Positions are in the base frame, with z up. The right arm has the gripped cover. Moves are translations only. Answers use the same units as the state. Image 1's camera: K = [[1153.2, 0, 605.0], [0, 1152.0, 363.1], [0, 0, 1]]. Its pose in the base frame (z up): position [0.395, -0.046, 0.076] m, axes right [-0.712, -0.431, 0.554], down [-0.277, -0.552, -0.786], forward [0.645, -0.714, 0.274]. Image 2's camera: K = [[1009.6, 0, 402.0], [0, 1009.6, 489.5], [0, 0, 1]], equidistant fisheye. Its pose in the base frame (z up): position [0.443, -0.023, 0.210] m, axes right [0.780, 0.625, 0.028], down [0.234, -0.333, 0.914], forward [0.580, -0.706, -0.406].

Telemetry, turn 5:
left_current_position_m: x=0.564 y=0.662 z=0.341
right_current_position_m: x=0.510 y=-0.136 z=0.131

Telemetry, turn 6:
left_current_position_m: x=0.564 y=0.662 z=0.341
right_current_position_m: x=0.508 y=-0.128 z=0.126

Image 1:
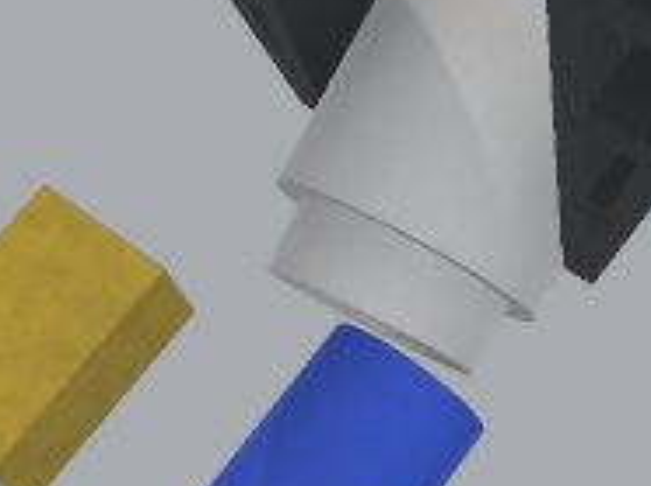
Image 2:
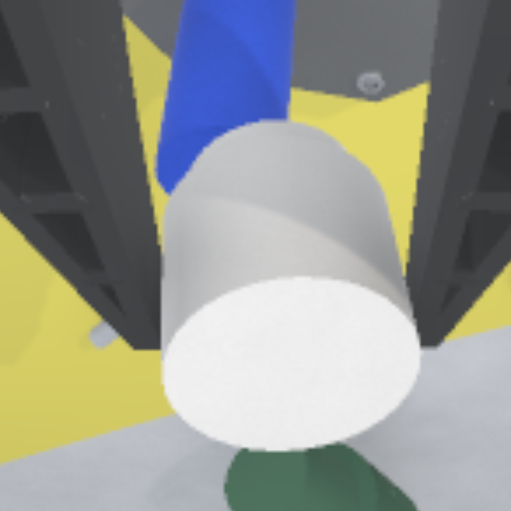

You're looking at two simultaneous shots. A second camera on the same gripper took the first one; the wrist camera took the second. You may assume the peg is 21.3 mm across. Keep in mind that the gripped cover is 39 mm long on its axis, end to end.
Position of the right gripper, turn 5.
x=0.510 y=-0.136 z=0.131
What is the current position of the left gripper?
x=0.564 y=0.662 z=0.341
